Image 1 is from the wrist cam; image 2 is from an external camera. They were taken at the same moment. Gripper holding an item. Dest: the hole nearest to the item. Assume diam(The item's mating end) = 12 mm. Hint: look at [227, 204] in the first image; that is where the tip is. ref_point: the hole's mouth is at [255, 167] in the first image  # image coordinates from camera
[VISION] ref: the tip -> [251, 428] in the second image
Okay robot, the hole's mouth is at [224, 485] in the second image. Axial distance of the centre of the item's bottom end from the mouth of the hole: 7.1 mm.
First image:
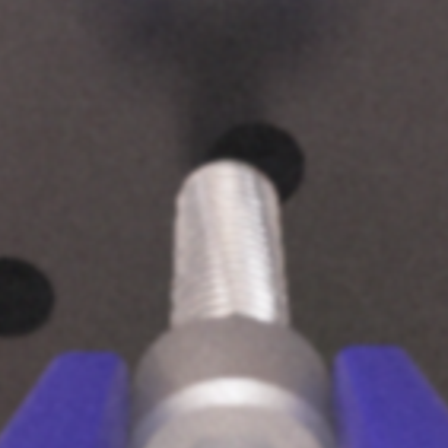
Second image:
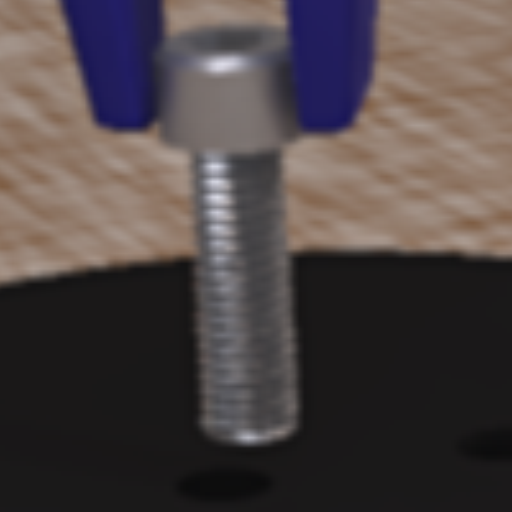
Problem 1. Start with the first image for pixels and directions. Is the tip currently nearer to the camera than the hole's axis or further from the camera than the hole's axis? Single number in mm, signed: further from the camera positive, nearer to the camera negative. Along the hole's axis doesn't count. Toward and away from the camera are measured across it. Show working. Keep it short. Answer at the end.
The first image: tip at [227, 204], hole at [255, 167]
The second image: tip at [251, 428], hole at [224, 485]
Let g be the gap along the axis, d the offset away from the first image's camera, and s the offset to the right in the first image
s ≈ -3.6 mm
In the first image it looks 4.2 mm out along the axis: 0.45 g + 0.89 d + 0.02 s = 4.2
In the second image it looks 6.8 mm out along the axis: 0.94 g + 0.33 d + 0.08 s = 6.8
Solving: g = 7.1 mm, d = 1.2 mm
Answer: 1.2
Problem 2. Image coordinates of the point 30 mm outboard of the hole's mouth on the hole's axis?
[264, 298]
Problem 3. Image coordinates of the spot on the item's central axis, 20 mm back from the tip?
[229, 295]
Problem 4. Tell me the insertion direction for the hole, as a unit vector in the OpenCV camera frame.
[-0.03, -0.43, 0.90]
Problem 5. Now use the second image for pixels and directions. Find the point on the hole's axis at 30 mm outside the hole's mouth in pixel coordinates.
[210, 254]
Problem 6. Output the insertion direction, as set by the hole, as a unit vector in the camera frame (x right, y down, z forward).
[0.08, 0.95, 0.29]
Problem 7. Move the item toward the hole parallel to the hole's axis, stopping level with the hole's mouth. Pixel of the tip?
[254, 482]
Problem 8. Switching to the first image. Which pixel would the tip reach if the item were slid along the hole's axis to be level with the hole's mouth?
[226, 177]
